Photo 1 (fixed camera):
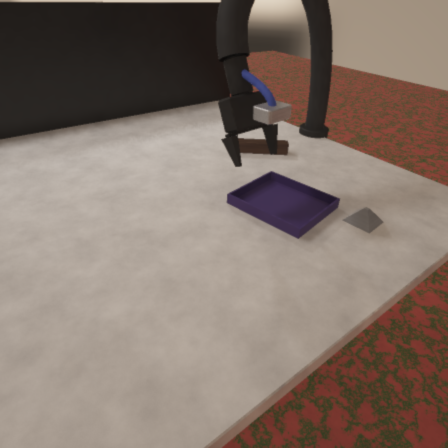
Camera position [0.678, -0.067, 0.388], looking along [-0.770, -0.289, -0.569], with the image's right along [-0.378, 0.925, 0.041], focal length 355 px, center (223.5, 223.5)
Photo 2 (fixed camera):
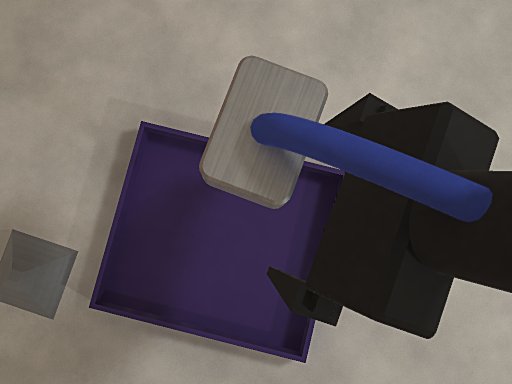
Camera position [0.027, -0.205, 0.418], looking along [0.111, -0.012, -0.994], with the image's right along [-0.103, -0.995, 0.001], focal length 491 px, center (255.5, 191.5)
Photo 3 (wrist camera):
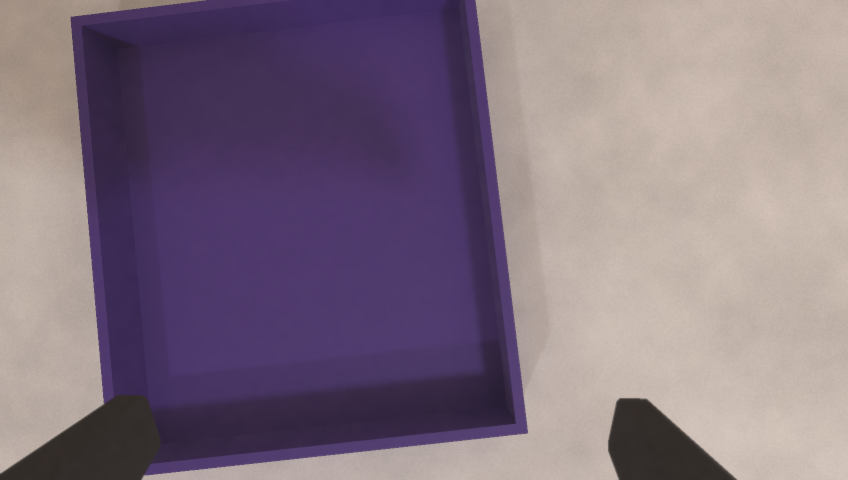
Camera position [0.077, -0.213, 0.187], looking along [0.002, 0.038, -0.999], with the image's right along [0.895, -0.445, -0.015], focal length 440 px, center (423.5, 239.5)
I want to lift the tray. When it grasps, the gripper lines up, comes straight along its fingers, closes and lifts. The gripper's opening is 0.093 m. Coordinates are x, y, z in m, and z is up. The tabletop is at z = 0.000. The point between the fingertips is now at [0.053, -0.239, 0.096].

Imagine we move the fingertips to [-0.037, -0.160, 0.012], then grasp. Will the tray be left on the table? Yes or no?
No
